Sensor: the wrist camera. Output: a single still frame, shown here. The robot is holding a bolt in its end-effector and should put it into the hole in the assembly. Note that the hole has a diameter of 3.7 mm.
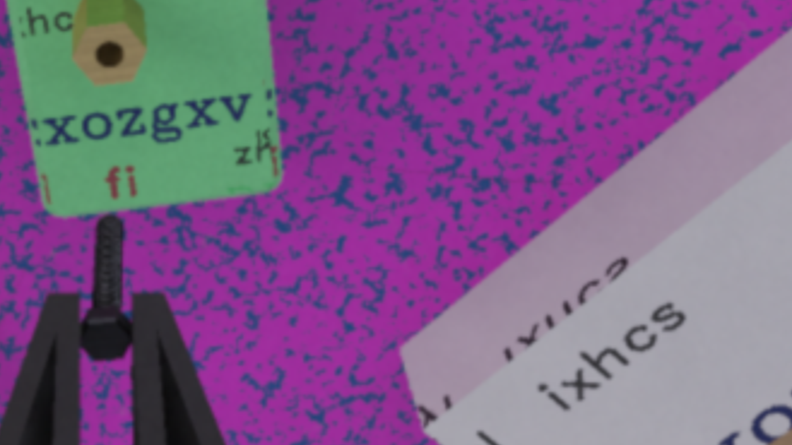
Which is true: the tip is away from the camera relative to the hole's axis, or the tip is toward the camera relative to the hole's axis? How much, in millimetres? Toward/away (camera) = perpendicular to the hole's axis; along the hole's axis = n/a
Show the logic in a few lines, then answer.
Tip at (109, 225), hole at (109, 54)
Gap along the axis ≈ 41.5 mm
Pushed straight in, it lands at (105, 54)
Its miss has a component of 0.3 px toward the camera
Scale that way ≈ 7.13 px/mm
Offset = 0.3 / 7.13 = 0.0 mm
Answer: 0.0 mm
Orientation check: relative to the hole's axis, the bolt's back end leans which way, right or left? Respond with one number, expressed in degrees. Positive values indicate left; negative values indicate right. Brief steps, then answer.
Tip at (109, 225)
20 mm back along its center line: (105, 331)
If it were straight, that would be at (112, 337)
The difference has a component of 6.4 px left
At about 10.78 px/mm, that's 6.4 / 10.78 = 0.6 mm
Its back end leans asin(0.6 / 20) = 2° that way, so its tip points right
Answer: 2
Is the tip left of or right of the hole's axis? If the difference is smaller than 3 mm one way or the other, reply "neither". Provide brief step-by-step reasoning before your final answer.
Tip at (109, 225), hole at (109, 54)
Gap along the axis ≈ 41.5 mm
Pushed straight in, it lands at (105, 54)
Its miss has a component of 4.2 px left
Scale that way ≈ 7.88 px/mm
Offset = 4.2 / 7.88 = 0.5 mm
Answer: neither
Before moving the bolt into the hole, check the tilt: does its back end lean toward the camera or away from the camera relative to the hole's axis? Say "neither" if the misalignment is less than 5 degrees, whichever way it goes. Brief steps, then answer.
Tip at (109, 225)
20 mm back along its center line: (105, 331)
If it were straight, that would be at (112, 337)
The difference has a component of 6.7 px toward the camera
At about 8.86 px/mm, that's 6.7 / 8.86 = 0.8 mm
Its back end leans asin(0.8 / 20) = 2° that way, so its tip points away from the camera
Answer: neither
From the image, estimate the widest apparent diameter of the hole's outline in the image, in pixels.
29 px
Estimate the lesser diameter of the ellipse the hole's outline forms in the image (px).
26 px
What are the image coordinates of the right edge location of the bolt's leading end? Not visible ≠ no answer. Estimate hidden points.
(124, 225)
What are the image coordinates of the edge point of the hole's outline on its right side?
(124, 54)
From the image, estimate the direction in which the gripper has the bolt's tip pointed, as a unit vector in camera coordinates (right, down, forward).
[0.03, -0.44, 0.90]
